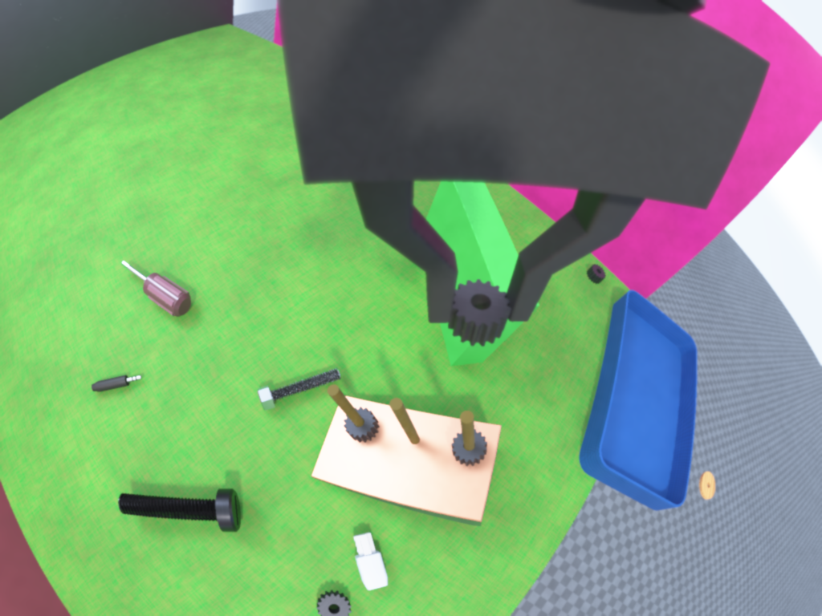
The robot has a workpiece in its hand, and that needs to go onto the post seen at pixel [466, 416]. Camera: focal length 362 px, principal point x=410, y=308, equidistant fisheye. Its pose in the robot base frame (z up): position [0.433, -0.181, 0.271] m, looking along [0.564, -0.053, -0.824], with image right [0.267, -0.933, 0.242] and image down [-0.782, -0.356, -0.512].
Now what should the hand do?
Swing the workpiece's back end 11° left, pivoting on its leading end. Move the workpiece 6.4 mm left and 16.9 mm toward the camera. Then slide it straight on.
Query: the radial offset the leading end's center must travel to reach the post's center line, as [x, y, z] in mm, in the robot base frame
[-18.0, 2.0, -0.9]
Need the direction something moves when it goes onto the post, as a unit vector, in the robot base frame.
[0.00, -0.41, -0.91]
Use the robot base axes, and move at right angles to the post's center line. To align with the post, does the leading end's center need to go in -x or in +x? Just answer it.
-x
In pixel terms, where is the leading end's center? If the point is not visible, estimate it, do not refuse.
x=475, y=322
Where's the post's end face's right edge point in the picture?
x=473, y=416
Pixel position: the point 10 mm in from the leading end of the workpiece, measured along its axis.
x=479, y=306
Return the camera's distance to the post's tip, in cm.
18.7 cm
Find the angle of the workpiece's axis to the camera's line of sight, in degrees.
38
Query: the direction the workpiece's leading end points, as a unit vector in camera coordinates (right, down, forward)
[-0.02, 0.63, 0.77]
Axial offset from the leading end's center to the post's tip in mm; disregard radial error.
58.5 mm
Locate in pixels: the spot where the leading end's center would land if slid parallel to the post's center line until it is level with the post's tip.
x=477, y=386
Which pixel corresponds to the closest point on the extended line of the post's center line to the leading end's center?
x=461, y=360
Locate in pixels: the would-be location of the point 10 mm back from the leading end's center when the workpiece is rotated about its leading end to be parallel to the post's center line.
x=475, y=306
